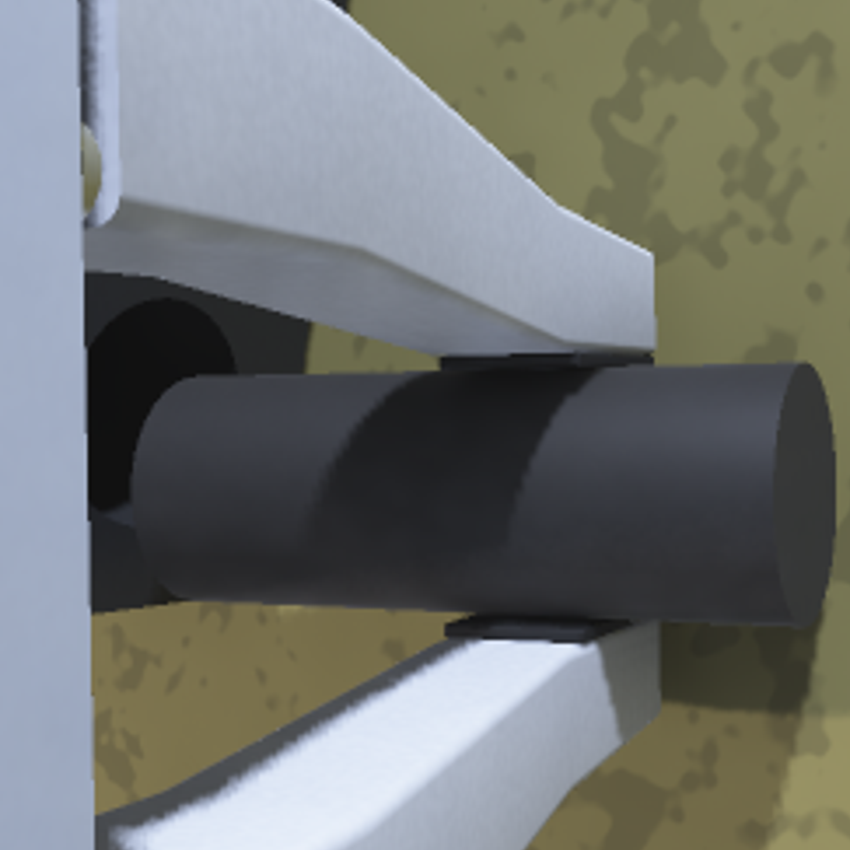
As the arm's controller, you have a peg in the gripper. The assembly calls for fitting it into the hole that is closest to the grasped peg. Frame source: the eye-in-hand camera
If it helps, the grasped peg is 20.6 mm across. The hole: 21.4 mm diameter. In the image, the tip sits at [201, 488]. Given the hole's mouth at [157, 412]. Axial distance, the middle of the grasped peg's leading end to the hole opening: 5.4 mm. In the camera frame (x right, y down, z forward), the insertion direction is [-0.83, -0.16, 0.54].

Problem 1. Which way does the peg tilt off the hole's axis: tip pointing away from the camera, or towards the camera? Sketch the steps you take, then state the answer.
If it were straight, the peg would be seen about 47° from end-on
It's seen about 55° from end-on
Its back end leans 55 - 47 = 8° away from the camera, so its tip points towards the camera
=> Towards
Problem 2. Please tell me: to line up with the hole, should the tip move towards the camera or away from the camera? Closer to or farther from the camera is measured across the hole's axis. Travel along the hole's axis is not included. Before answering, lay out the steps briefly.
Tip at [201, 488], hole at [157, 412]
Gap along the axis ≈ 5.4 mm
Pushed straight in, it lands at [160, 478]
Its miss has a component of 19.3 px away from the camera
Scale that way ≈ 7.8 px/mm
Offset = 19.3 / 7.8 = 2.5 mm
=> Towards
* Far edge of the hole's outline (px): [234, 433]
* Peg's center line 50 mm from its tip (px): [727, 493]
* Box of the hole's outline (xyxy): [65, 298, 238, 525]
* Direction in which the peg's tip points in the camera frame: [-0.92, 0.01, 0.40]
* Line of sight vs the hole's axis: 45 deg
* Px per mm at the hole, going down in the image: 10.8
